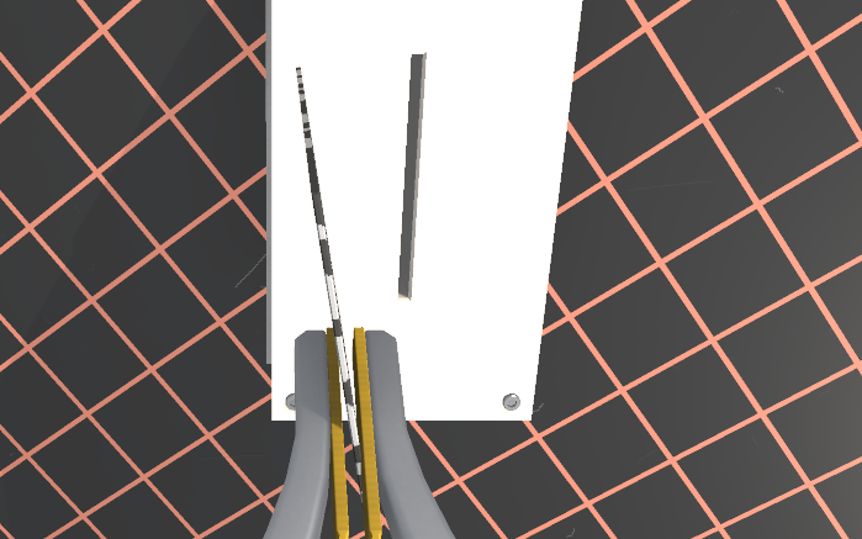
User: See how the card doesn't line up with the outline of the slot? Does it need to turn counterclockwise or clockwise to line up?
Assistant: clockwise
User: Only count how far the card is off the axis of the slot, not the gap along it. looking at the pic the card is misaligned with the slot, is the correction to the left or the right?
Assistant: to the right
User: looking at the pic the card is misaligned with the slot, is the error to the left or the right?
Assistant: to the left
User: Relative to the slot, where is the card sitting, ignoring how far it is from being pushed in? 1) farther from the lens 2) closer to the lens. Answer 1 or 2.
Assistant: 2
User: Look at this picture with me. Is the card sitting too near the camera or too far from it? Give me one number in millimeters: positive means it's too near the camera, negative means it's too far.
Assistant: +9.9 mm
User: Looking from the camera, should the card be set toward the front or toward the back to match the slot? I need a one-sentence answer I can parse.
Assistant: It should be set toward the back.
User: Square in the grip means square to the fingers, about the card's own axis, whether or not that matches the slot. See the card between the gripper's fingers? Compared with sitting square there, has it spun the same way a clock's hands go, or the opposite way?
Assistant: It has spun the opposite way to a clock's hands, by 10°.
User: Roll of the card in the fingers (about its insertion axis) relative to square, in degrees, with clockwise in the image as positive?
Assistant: -10°
